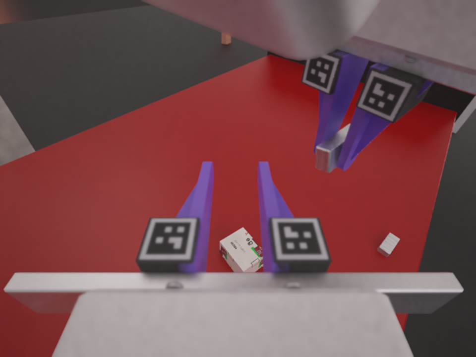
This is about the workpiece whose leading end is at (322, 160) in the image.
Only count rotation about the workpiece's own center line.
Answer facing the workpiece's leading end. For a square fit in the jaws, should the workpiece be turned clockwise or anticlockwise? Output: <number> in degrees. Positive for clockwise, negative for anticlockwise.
14

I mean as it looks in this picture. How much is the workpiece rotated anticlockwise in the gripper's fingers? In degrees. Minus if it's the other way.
14
